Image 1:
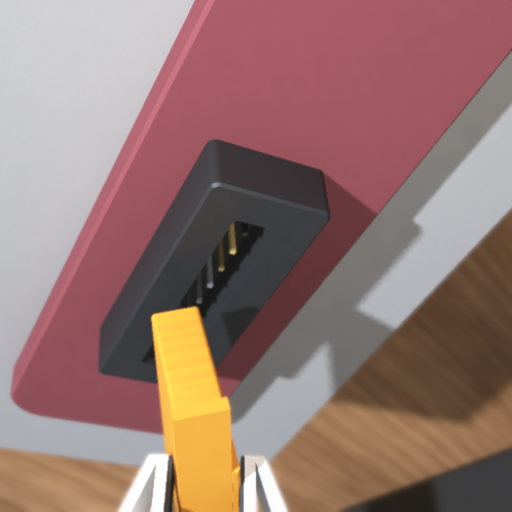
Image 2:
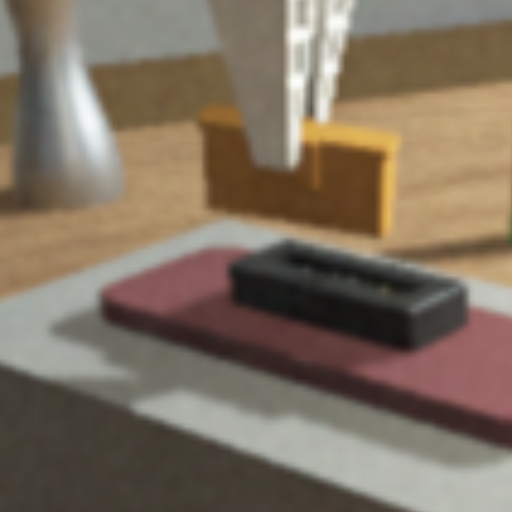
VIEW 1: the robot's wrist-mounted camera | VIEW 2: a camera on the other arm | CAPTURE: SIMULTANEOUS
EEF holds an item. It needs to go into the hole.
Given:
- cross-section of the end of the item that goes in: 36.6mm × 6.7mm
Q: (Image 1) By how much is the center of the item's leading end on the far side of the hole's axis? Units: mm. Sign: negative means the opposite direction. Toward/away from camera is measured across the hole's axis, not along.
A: 10.1
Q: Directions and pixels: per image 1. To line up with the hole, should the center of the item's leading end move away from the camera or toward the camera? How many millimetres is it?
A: Toward, 10.1 mm
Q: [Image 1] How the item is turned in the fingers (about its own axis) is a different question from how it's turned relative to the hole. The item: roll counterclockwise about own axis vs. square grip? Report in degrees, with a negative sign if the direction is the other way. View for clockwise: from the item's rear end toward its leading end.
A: 1
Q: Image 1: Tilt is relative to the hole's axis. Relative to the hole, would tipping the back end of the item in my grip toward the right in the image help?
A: No
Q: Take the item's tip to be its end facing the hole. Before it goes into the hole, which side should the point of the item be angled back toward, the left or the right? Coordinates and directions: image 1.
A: It should be angled back toward the right.
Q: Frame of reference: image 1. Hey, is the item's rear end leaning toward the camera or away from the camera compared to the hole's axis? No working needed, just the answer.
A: Toward
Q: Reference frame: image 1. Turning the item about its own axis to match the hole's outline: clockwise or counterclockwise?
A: Clockwise
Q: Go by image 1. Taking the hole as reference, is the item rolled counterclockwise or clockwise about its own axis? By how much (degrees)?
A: Counterclockwise, 24°
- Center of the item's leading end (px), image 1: (181, 391)
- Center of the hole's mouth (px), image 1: (205, 302)
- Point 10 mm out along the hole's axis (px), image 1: (207, 357)
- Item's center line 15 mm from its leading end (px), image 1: (200, 474)
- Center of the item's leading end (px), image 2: (298, 217)
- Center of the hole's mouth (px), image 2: (344, 271)
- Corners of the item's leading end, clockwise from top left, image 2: (217, 195), (392, 224), (383, 240), (204, 210)
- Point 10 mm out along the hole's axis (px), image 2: (340, 222)
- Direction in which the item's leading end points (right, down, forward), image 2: [-0.06, 0.81, 0.59]
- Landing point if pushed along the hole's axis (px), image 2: (302, 262)
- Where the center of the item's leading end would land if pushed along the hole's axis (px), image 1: (180, 341)
